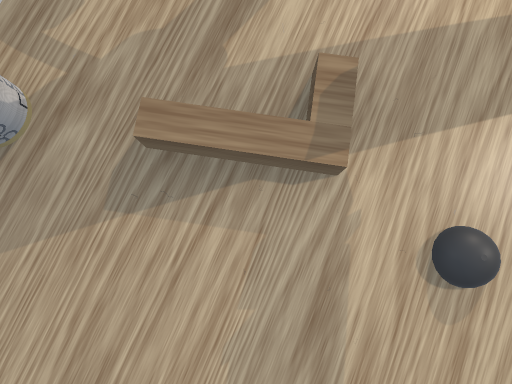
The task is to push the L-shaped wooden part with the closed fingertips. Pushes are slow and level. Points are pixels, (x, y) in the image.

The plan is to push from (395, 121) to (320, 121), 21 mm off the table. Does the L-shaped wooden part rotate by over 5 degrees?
No.
